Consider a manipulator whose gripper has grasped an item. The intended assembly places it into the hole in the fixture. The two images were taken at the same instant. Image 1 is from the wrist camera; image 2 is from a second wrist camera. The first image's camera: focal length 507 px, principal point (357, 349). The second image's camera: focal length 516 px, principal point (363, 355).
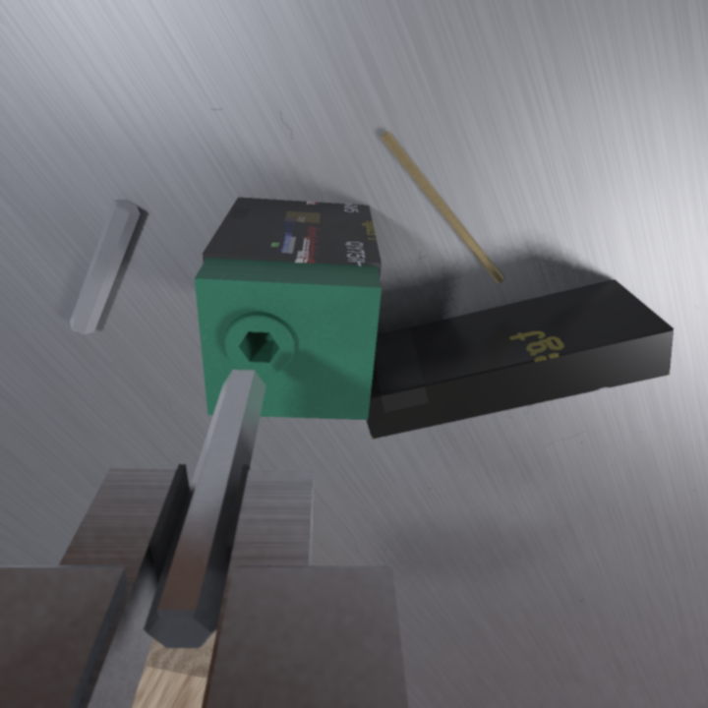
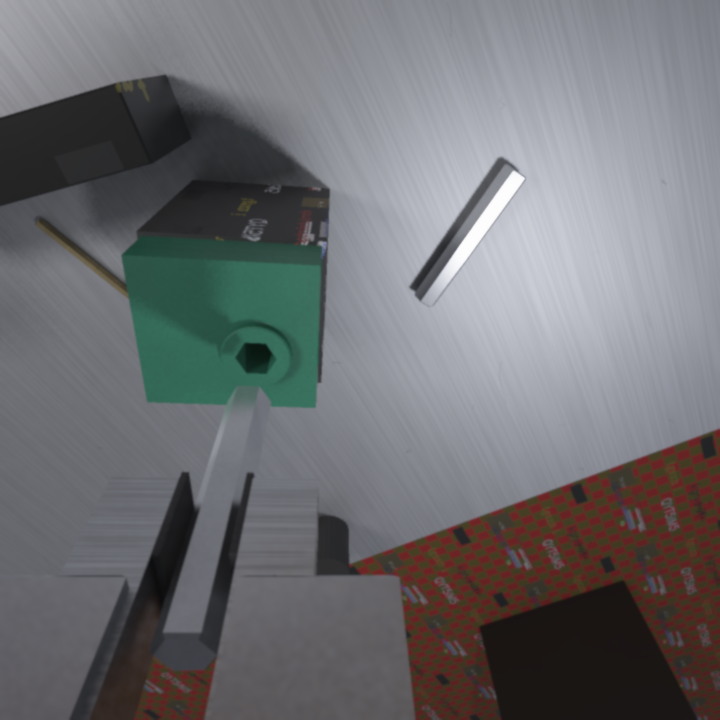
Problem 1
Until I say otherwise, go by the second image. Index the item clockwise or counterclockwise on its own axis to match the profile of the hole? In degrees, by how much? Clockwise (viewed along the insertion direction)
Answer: clockwise, 1 degree
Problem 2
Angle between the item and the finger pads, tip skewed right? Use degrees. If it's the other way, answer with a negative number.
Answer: 0
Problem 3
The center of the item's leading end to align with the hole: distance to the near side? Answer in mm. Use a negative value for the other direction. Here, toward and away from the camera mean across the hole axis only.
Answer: 0.2
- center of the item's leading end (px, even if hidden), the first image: (245, 384)
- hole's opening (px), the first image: (259, 347)
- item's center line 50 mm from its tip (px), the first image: (191, 588)
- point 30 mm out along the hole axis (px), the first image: (240, 422)
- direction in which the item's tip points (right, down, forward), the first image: [-0.04, -0.51, 0.86]
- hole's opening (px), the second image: (255, 358)
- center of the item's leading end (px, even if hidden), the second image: (249, 400)
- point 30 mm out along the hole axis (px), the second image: (235, 436)
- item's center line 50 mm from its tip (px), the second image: (196, 610)
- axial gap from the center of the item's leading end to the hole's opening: 16.9 mm
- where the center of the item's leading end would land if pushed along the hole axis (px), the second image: (260, 360)
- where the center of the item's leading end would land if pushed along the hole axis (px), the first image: (255, 345)
